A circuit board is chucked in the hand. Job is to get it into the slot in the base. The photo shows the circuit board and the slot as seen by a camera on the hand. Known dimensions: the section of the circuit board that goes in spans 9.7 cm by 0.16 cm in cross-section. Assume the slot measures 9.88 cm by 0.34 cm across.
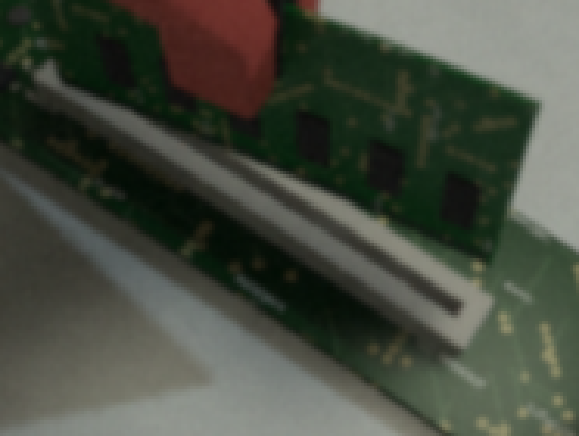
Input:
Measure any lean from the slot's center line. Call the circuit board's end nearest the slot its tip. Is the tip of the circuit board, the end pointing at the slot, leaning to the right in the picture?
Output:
Yes
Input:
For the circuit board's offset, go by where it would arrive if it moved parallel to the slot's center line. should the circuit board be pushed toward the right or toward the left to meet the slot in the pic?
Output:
toward the left
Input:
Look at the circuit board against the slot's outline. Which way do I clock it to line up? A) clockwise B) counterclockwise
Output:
A
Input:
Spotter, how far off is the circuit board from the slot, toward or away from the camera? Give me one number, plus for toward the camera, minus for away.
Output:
+1.5 mm
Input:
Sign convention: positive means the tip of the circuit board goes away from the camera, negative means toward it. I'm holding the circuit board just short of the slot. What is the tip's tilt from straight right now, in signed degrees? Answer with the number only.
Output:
-4
